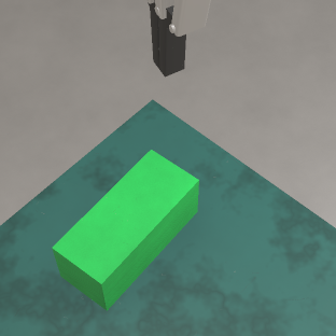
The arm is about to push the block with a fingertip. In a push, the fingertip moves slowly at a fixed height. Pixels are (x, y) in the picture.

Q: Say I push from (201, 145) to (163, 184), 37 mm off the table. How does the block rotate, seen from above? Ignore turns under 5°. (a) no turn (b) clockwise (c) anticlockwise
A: a
